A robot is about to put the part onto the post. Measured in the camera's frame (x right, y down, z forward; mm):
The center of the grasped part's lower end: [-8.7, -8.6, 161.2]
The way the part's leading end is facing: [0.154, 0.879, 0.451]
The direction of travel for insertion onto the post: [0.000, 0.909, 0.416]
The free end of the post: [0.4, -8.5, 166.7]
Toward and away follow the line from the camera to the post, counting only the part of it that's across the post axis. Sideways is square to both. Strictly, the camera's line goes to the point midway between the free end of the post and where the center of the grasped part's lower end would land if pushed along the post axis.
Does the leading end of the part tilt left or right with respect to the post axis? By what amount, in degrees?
Right, 8.9°
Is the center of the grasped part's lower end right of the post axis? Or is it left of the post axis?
Left
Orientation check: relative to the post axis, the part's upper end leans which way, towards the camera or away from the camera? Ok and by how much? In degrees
Towards, 2.3°
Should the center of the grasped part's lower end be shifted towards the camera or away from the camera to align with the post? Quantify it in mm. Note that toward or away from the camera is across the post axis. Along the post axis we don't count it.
Away, 4.7 mm
